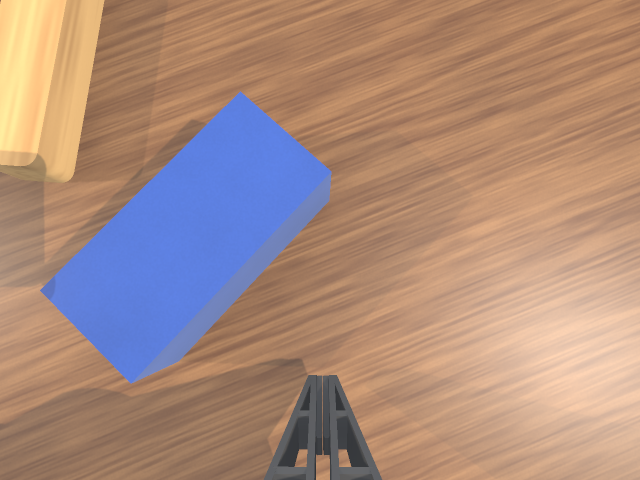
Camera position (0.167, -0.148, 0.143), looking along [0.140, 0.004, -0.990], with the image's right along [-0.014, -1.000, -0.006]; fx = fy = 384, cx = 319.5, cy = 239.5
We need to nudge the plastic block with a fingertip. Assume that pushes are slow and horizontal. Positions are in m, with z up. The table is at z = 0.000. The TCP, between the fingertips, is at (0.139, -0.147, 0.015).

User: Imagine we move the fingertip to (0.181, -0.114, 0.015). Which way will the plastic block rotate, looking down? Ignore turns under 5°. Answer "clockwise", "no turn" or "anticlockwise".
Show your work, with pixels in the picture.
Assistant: The push goes from (322, 383) to (222, 255).
In the picture, it goes mostly up.
The center of mass is at (206, 238).
The push's line passes through the center of mass.
Pushing up, through the center of mass, slides it with almost no turn.
Answer: no turn

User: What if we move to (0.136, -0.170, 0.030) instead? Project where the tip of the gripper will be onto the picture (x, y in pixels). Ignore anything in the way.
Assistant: (403, 407)
